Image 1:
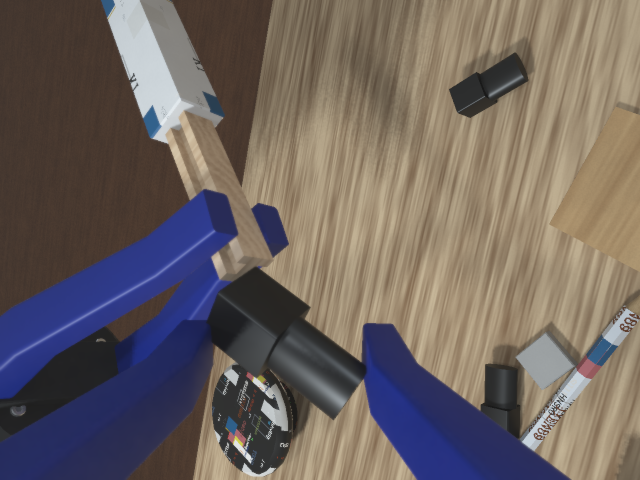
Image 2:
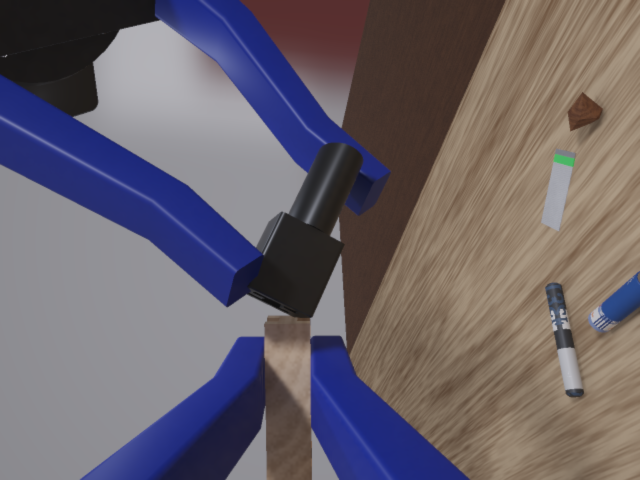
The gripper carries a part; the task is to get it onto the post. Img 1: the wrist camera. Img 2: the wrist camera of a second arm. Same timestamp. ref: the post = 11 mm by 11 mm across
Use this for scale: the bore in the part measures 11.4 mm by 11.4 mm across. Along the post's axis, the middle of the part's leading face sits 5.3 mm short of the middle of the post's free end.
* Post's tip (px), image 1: x=247, y=270
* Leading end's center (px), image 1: x=229, y=299
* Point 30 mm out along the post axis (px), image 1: x=287, y=368
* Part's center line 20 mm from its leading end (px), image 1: x=287, y=344
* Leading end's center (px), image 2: x=272, y=303
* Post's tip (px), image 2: x=288, y=319
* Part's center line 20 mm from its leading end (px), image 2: x=306, y=229
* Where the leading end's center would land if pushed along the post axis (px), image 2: x=272, y=325
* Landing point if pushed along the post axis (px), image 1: x=223, y=283
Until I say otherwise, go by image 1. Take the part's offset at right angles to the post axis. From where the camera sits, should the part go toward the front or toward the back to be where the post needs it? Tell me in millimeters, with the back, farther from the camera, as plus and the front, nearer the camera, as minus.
-2 mm
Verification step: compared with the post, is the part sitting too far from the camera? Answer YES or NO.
YES
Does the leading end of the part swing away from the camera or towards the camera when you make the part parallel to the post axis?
Away
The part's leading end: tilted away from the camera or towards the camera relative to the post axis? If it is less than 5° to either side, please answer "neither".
Towards
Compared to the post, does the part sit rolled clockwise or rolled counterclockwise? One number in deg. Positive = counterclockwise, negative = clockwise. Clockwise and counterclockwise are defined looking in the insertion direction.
14
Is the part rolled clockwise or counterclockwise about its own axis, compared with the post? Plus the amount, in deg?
14° counterclockwise
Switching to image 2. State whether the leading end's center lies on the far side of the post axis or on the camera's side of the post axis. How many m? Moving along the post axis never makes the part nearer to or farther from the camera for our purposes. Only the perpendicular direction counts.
0.007 m to the camera's side
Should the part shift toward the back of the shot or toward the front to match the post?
Toward the back
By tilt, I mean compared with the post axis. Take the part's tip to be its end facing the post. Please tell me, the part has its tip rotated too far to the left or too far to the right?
Too far to the left.
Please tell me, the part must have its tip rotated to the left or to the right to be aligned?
To the right.
